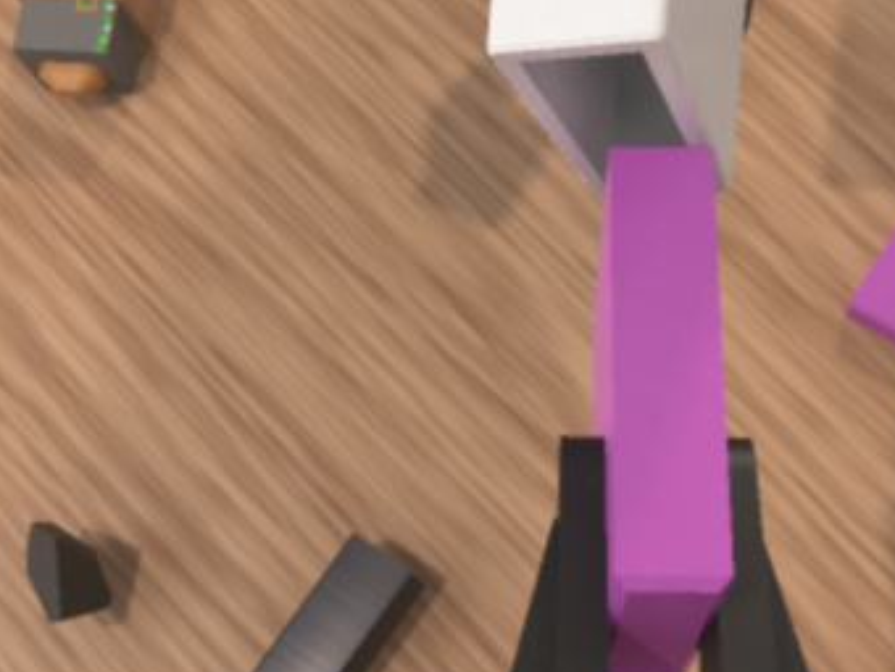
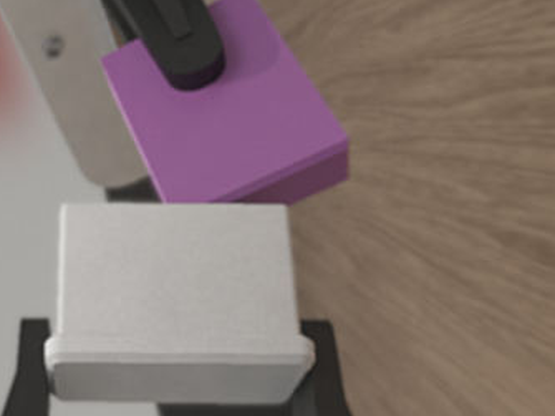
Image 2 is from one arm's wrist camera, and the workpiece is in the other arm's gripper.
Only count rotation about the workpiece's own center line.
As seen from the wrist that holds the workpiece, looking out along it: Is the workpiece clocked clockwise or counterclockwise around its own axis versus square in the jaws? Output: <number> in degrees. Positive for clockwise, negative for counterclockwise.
0
